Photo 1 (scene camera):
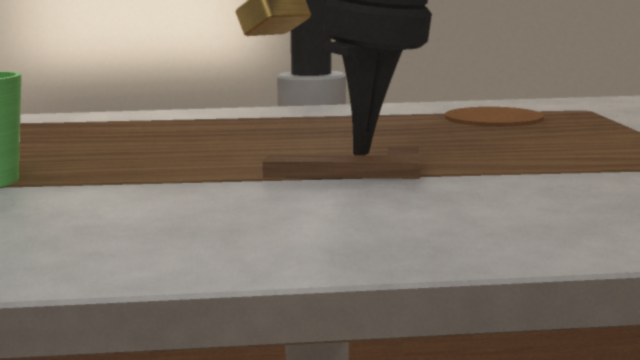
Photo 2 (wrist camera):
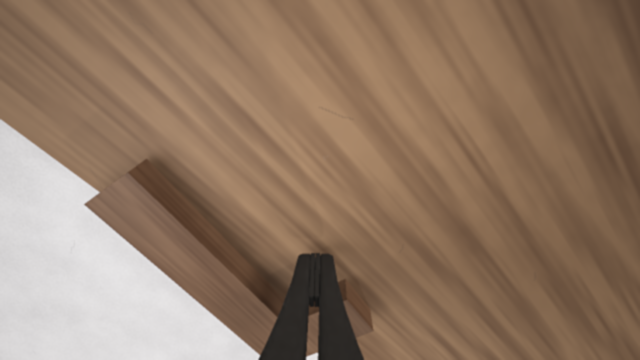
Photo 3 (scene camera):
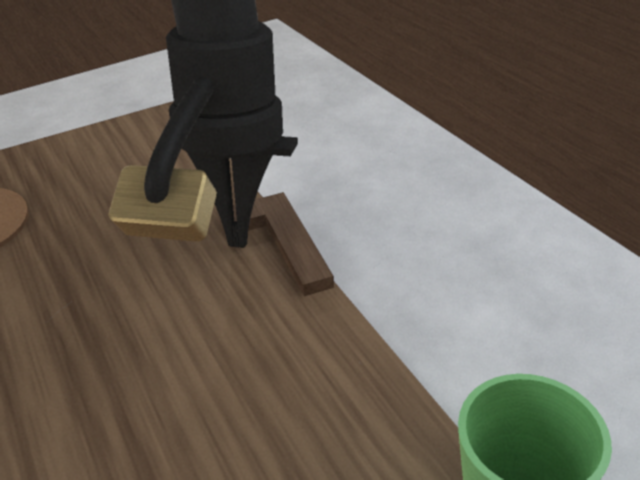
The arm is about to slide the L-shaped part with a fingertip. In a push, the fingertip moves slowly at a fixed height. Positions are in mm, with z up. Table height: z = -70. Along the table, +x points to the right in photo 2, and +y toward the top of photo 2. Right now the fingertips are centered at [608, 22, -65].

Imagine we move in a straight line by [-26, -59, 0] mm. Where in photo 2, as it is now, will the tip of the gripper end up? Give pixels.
[264, 349]

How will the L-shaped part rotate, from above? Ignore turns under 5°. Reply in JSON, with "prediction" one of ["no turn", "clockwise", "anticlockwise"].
{"prediction": "clockwise"}
